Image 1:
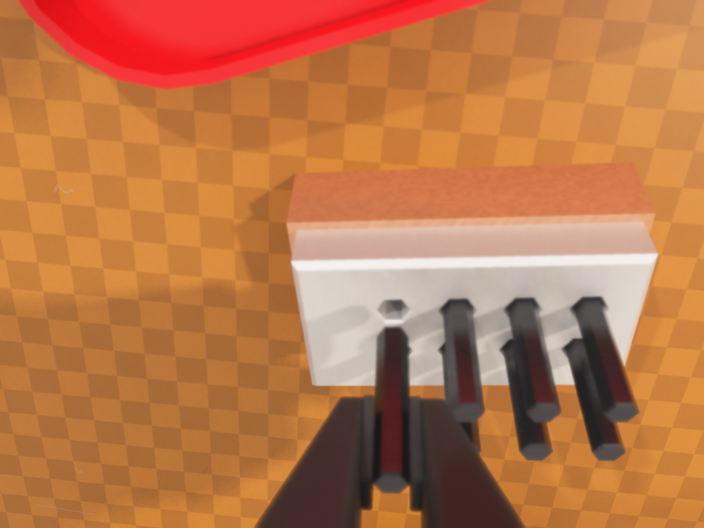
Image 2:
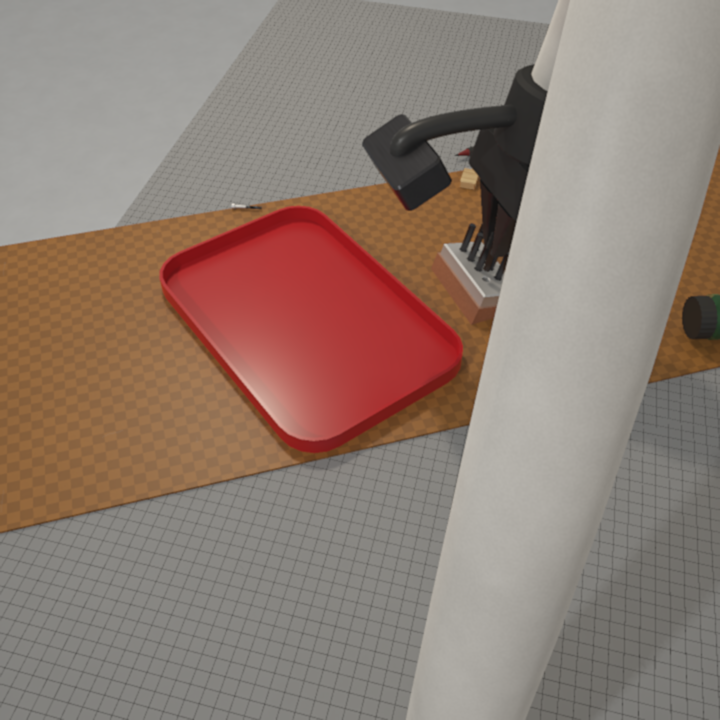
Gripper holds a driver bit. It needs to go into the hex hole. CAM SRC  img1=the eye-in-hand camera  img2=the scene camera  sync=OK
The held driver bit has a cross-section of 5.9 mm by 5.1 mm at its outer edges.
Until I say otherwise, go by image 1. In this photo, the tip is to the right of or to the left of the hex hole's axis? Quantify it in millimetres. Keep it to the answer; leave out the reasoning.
left, 0.1 mm
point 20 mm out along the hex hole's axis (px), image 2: (494, 259)
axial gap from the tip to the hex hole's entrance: 9.5 mm
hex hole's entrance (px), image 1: (393, 311)
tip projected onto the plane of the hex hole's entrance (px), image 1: (392, 299)
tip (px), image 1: (392, 335)

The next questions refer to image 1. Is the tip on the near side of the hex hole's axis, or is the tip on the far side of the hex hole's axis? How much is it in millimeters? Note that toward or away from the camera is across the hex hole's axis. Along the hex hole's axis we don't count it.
near side, 3.2 mm
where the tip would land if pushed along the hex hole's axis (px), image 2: (482, 279)
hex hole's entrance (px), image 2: (485, 279)
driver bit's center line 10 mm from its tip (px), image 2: (490, 259)
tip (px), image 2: (486, 270)
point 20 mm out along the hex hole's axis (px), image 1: (392, 391)
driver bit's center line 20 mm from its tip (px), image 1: (391, 420)
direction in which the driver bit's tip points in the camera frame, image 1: [0.05, -0.60, 0.80]

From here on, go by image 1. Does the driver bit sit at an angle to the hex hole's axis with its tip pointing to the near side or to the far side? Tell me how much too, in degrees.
far side, 3.7°

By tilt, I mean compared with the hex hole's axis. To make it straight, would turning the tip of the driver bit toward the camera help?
Yes

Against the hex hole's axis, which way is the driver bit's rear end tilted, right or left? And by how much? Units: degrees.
0.0°
